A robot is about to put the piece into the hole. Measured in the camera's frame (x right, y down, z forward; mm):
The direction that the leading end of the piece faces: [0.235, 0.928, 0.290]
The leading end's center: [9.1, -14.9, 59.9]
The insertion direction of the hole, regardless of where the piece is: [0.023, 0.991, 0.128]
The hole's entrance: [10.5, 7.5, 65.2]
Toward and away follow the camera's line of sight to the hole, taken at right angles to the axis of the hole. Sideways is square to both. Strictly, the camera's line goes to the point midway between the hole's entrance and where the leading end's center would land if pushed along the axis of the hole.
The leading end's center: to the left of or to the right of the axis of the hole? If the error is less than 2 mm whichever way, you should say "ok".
ok
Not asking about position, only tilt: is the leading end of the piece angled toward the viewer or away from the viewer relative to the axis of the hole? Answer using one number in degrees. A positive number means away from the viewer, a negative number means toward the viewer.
+12
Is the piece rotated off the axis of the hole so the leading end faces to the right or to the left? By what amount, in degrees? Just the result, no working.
Right, 11 deg
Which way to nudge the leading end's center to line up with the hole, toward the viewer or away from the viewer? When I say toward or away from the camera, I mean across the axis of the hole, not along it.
Away
